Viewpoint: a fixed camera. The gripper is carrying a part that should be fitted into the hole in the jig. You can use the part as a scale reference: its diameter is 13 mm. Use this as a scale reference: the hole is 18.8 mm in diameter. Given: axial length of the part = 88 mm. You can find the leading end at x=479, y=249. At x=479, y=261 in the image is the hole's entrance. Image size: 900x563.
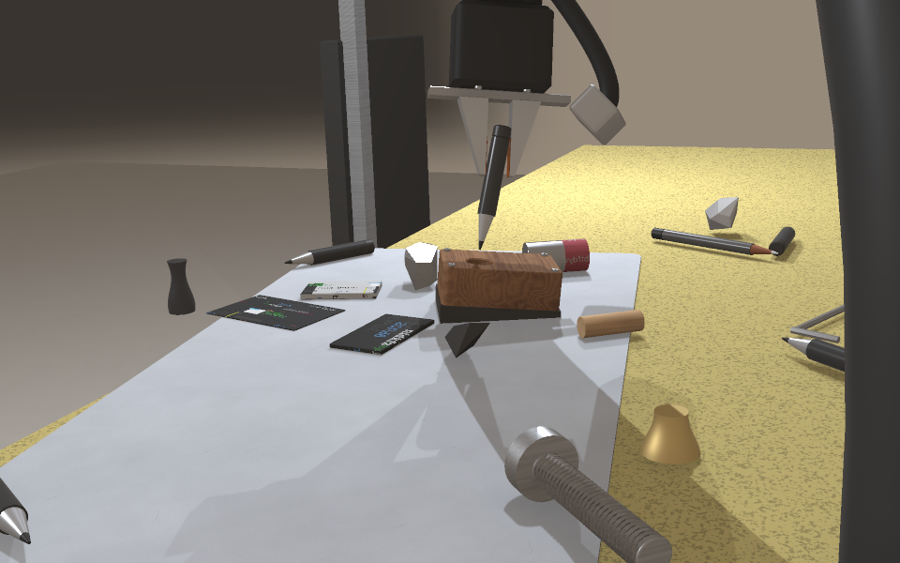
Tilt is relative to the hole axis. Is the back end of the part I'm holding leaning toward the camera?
No.
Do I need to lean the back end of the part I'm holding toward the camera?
Yes.
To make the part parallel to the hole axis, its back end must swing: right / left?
Left
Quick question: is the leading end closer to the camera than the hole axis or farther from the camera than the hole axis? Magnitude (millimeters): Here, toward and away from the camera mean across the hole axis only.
Can't tell exactly from this view: probably between 1.0 mm closer and 13.0 mm farther. A closer look or another angle would help.
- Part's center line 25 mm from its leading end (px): x=486, y=214
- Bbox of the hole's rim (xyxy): [466, 258, 493, 264]
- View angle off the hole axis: 77°
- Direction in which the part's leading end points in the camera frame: [-0.19, 0.98, 0.00]
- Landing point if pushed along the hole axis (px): x=478, y=260
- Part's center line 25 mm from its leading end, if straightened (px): x=482, y=214
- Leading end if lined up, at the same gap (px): x=480, y=250
